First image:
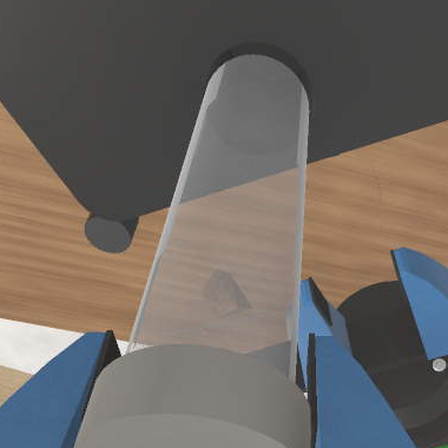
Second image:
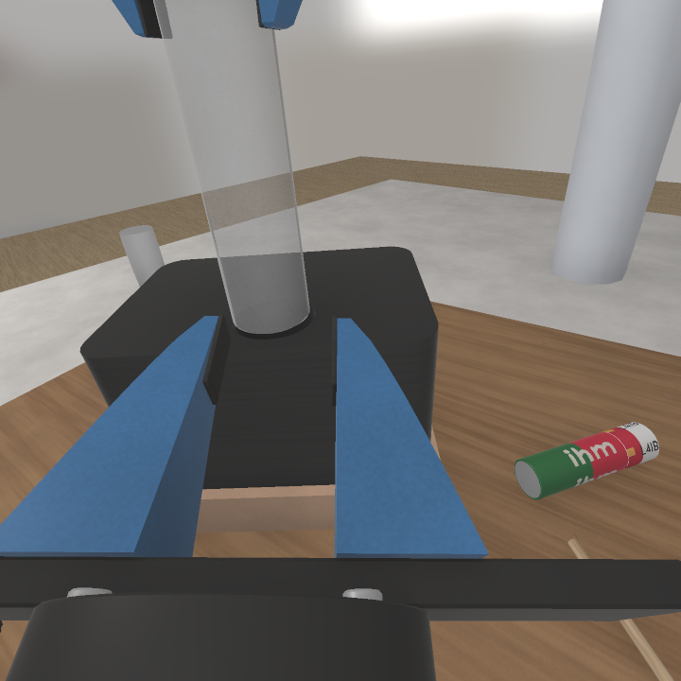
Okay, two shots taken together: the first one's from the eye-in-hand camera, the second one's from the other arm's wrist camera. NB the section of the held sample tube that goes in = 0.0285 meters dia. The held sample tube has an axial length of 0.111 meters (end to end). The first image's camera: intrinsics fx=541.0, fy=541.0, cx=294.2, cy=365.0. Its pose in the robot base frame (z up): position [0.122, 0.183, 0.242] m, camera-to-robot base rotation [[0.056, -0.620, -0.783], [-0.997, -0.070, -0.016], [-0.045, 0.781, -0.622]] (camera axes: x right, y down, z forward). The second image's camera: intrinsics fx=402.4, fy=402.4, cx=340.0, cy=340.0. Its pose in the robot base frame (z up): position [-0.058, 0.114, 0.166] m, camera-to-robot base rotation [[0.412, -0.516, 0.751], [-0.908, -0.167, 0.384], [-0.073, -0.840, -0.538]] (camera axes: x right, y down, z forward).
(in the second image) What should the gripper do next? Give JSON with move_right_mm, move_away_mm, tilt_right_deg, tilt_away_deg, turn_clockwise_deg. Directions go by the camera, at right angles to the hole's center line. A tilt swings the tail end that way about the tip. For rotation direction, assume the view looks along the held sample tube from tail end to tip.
{"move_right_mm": 0.7, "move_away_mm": 0.6, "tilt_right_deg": 0, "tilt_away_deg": 0, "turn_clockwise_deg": 0}
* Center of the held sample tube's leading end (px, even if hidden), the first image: (257, 108)
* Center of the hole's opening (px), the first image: (258, 103)
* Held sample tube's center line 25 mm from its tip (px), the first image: (248, 158)
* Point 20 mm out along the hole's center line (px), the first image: (251, 141)
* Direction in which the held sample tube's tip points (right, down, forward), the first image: [0.04, -0.78, 0.62]
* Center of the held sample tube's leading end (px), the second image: (272, 315)
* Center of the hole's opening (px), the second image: (274, 317)
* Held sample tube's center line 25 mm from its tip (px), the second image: (260, 251)
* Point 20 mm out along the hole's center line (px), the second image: (265, 267)
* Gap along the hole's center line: 1.2 mm
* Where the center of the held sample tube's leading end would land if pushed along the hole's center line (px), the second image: (272, 318)
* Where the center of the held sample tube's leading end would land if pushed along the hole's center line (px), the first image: (257, 106)
